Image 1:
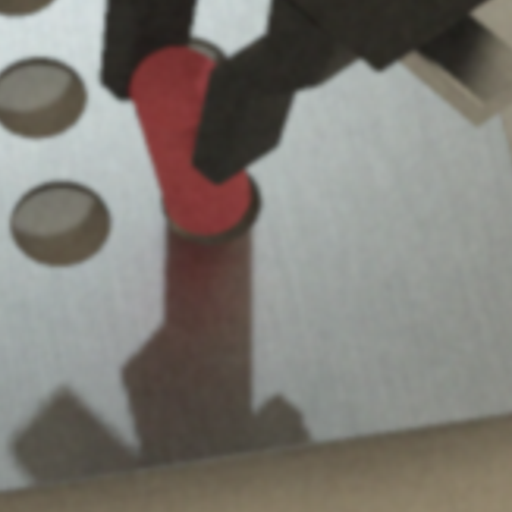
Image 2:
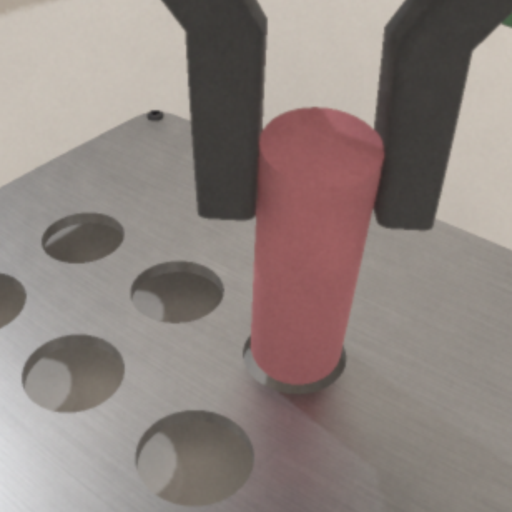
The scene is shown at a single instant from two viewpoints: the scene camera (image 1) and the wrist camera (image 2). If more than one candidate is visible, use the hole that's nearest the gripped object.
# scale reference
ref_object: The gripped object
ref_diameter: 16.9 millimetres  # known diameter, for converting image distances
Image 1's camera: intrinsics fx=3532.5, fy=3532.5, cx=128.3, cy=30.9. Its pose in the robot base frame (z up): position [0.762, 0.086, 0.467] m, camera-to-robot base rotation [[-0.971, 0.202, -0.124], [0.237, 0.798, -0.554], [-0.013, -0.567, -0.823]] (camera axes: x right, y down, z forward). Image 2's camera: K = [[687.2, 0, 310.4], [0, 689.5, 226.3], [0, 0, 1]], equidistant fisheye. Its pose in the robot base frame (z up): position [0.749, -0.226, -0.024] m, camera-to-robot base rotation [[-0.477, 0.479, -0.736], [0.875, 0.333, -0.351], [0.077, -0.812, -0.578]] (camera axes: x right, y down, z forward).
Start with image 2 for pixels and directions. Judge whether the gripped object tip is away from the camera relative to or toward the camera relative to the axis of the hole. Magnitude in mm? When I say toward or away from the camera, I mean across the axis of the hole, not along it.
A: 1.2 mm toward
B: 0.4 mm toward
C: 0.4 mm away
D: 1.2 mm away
A
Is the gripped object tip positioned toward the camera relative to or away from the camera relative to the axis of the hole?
Toward
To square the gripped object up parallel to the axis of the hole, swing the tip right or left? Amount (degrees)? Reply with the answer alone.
1 degree right
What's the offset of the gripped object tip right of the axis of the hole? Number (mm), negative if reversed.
+0.1
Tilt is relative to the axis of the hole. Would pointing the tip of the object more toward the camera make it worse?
No
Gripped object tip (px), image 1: (207, 194)
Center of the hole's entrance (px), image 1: (211, 201)
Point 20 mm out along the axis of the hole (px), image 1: (211, 145)
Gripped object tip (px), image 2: (296, 345)
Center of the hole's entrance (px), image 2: (294, 354)
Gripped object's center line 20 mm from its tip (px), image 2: (305, 276)
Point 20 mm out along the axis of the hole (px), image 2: (301, 273)
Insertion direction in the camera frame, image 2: [-0.08, 0.81, 0.58]
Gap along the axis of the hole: 3.7 mm
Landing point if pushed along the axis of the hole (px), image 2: (294, 359)
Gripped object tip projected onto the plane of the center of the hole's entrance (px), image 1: (206, 204)
